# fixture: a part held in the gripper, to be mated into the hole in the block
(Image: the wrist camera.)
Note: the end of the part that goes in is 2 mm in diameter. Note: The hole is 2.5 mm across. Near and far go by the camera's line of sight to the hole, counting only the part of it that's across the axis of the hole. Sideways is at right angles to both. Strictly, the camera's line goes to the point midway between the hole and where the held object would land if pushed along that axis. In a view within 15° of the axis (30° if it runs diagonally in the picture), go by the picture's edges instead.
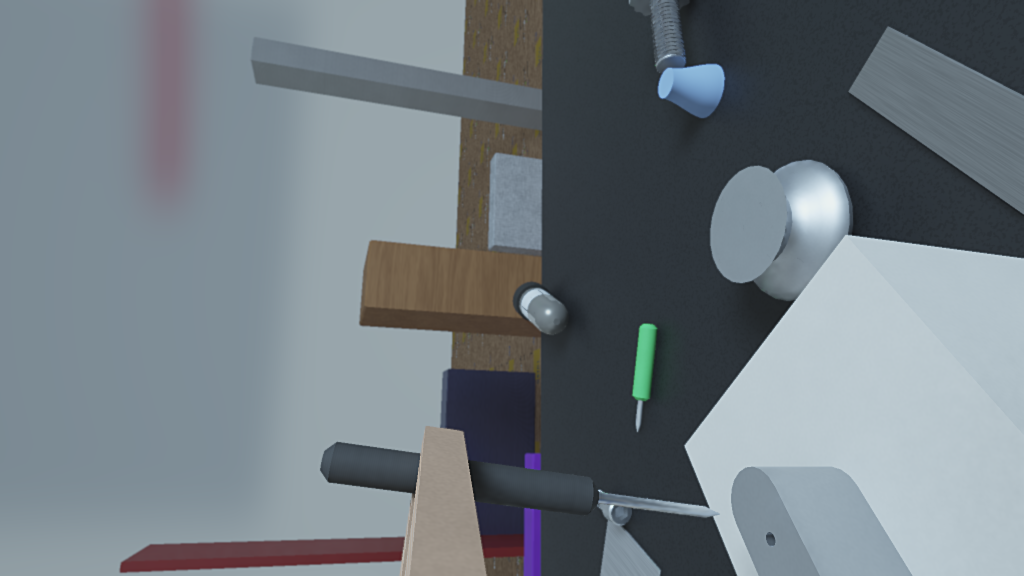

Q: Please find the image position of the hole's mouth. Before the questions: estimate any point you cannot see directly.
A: (770, 539)

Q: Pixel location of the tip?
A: (719, 514)

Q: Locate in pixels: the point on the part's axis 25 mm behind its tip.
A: (596, 497)

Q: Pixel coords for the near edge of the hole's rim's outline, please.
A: (775, 539)

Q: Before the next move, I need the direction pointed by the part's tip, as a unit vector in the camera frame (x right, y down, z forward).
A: [0.97, 0.18, 0.15]

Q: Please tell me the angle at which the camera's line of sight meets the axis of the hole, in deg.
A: 52

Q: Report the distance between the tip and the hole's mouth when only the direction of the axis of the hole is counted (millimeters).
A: 7

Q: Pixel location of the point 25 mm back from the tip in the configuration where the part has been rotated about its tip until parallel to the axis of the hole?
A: (600, 516)

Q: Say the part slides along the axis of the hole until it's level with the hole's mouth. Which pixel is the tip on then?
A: (748, 513)

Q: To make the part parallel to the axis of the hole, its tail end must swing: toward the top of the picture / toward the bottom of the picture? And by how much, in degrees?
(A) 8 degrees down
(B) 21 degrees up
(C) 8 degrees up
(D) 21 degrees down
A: A

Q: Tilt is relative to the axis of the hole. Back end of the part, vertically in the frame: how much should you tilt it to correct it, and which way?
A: 8°, down

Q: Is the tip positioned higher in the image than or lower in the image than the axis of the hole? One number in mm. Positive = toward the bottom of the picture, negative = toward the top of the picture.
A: -5

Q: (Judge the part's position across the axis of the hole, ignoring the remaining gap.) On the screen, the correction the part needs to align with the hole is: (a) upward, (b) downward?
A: (b) downward

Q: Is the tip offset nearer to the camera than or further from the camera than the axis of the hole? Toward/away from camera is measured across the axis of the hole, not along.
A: further

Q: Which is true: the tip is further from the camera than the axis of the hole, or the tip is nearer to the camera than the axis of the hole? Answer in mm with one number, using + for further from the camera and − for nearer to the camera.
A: 5

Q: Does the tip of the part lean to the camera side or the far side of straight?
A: It leans to the camera side, by 4°.

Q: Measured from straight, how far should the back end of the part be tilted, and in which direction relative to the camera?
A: 4°, toward the camera

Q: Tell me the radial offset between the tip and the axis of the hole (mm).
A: 7
